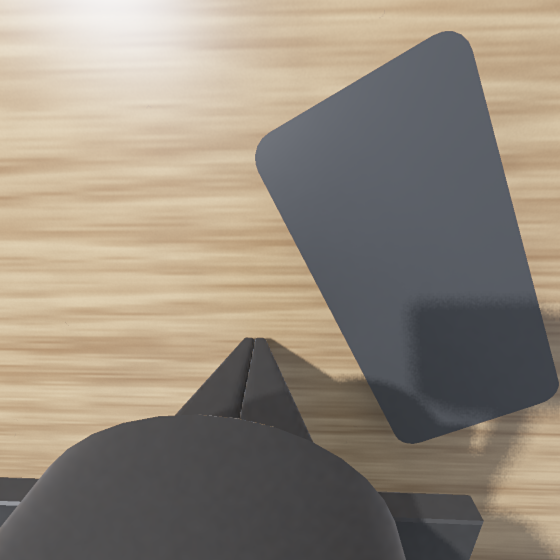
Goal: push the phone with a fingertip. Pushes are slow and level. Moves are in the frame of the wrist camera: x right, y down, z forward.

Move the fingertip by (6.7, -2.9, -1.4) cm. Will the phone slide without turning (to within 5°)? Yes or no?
Yes

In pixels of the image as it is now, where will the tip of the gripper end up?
(418, 286)
